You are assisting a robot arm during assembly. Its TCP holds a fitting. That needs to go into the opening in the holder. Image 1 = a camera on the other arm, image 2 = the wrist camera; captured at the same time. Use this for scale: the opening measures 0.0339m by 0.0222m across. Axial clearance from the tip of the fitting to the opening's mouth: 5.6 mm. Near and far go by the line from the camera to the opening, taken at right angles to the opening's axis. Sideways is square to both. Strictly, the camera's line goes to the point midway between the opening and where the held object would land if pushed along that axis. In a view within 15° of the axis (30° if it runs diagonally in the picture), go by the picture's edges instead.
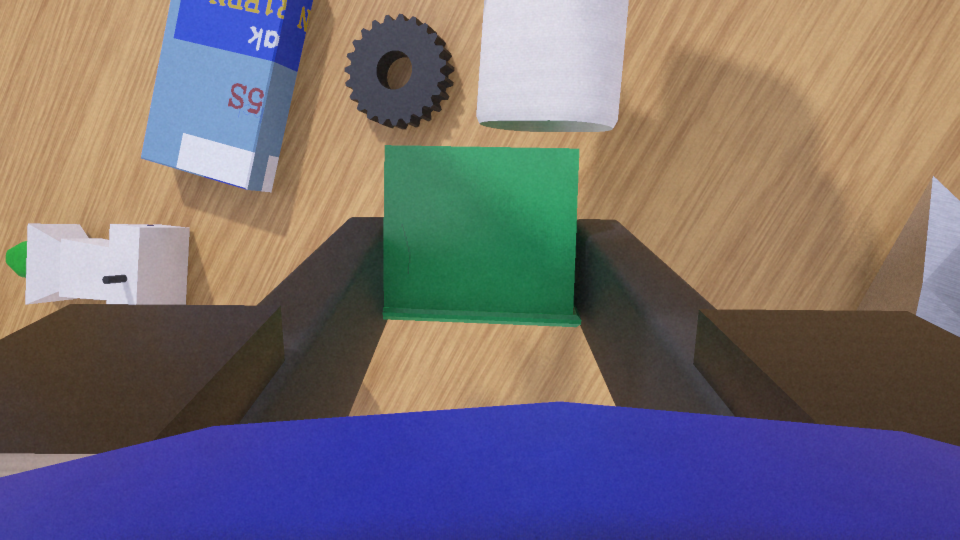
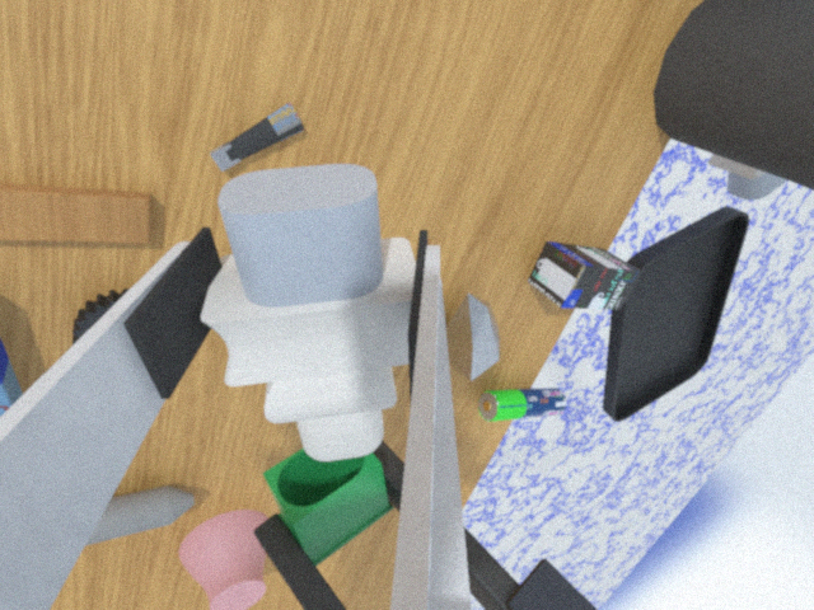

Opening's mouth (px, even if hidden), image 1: [486, 152]
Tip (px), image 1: [544, 126]
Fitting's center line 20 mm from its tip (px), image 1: [552, 27]
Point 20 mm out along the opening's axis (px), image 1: [488, 52]
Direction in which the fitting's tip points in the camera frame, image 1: [-0.07, 0.99, 0.11]
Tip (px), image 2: [343, 438]
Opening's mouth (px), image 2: [321, 468]
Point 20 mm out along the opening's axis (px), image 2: [311, 436]
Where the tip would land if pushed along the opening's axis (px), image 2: [346, 447]
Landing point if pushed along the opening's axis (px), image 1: [543, 153]

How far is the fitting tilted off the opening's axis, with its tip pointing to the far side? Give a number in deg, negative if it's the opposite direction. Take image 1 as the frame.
0.1

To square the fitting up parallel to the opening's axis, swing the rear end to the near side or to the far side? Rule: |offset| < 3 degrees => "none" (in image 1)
none

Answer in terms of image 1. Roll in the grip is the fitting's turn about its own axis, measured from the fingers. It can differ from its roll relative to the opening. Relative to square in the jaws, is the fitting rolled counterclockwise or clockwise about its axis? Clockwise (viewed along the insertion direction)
Counterclockwise

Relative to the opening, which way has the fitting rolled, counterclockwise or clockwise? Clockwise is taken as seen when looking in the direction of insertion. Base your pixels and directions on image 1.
Clockwise

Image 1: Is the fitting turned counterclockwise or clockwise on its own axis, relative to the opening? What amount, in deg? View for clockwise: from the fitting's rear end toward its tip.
Clockwise, 28.4 degrees

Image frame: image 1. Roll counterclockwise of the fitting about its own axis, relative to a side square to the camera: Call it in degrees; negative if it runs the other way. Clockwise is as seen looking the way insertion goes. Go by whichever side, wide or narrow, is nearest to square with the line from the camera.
-28.4

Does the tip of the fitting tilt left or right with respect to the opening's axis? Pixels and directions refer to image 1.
Left

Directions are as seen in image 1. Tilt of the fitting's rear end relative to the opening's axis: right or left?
Right

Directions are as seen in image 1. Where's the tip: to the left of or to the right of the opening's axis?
Right

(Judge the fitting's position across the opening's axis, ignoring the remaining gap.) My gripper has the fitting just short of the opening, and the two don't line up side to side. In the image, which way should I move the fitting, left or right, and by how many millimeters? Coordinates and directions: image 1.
Left, 11.9 mm

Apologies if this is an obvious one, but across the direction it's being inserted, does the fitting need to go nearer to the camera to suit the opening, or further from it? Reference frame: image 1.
nearer
